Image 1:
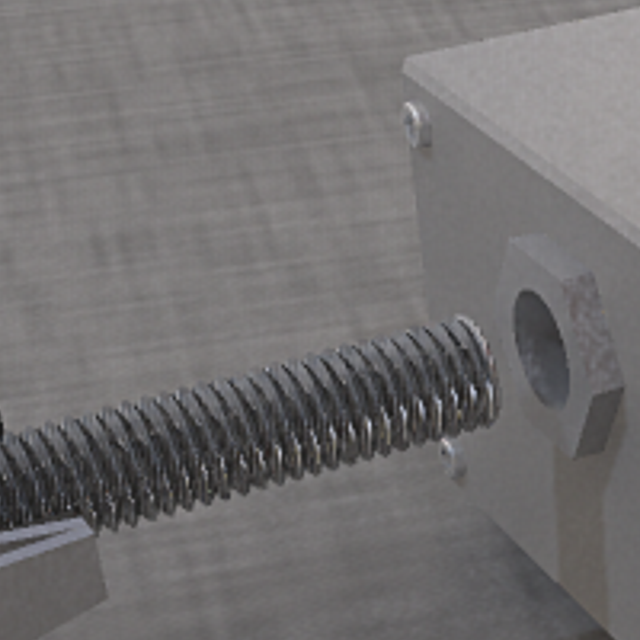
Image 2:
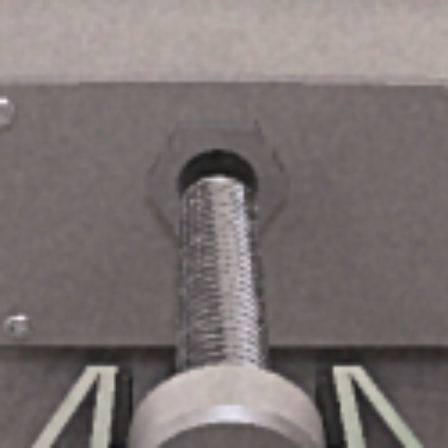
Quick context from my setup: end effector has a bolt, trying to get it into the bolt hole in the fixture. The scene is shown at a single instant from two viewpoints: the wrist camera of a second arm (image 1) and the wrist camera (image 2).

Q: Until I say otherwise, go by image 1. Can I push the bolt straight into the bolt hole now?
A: Yes. It's lined up and straight, so guide it straight in.
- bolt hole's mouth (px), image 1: (541, 351)
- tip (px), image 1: (477, 369)
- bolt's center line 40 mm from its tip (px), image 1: (105, 470)
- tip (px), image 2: (218, 208)
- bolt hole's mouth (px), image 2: (217, 185)
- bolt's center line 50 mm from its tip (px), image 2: (225, 405)
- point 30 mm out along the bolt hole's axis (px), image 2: (221, 284)
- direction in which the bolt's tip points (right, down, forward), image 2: [0.00, -0.60, 0.80]
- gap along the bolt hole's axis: 7 mm
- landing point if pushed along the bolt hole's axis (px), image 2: (217, 186)
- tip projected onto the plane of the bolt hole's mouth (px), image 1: (541, 352)
